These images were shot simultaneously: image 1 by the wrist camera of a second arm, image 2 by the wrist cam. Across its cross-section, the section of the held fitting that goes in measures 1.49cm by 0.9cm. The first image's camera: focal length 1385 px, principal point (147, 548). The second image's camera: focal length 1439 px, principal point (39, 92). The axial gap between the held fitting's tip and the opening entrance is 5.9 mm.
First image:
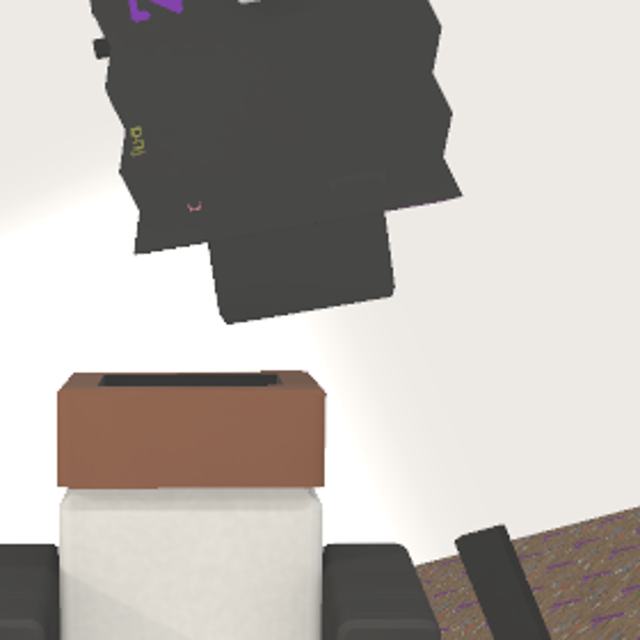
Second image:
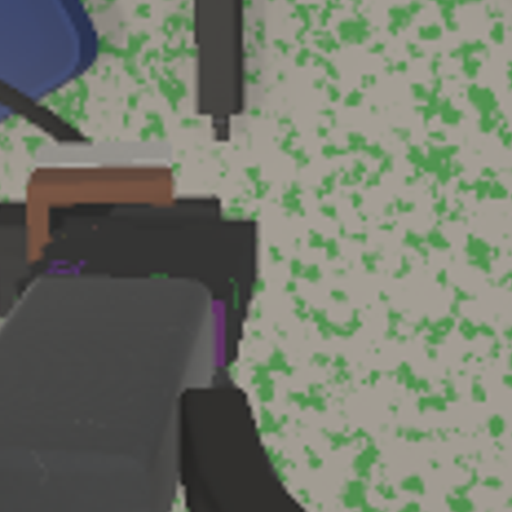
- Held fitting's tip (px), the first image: (304, 309)
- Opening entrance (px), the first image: (190, 379)
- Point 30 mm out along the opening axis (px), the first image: (190, 18)
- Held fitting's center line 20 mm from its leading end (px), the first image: (270, 76)
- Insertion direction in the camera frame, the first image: [0.01, 0.97, 0.22]
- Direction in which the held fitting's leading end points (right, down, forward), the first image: [0.17, 0.97, 0.19]
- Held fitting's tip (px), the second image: (167, 233)
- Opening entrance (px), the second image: (101, 234)
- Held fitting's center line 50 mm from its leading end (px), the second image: (100, 369)
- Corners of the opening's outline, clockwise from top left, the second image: (47, 204), (152, 201), (154, 263), (51, 266)
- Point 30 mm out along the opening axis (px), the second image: (93, 310)
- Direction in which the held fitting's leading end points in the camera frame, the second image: [0.24, -0.22, 0.95]
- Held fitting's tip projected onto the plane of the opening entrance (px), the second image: (167, 220)
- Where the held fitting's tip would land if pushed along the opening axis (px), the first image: (303, 377)
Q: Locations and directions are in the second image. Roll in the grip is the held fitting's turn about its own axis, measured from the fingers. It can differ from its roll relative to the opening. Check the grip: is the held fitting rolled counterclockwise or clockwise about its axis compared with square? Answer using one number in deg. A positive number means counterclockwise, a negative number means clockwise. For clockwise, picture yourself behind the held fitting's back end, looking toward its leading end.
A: 2.1
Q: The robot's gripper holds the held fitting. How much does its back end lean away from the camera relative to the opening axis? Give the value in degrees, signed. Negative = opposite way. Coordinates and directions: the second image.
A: -0.8
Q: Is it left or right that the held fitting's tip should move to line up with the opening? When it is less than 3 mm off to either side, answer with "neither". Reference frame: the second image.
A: Left
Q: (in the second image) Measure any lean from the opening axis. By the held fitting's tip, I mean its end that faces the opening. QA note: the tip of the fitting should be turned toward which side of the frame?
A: Left
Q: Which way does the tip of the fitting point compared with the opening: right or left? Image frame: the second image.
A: Right
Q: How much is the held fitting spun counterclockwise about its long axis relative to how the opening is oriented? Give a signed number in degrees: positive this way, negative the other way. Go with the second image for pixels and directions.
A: 0.4
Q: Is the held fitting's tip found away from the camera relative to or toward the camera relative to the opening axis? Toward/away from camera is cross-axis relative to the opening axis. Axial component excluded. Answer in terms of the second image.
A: Toward
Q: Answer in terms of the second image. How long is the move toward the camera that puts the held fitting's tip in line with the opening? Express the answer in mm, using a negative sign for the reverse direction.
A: -2.7
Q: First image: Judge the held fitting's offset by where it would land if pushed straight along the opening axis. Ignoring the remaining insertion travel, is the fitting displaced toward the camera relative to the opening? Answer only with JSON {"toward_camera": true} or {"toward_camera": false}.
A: {"toward_camera": false}
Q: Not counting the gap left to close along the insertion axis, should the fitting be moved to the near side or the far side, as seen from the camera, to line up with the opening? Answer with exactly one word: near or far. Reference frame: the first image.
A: near
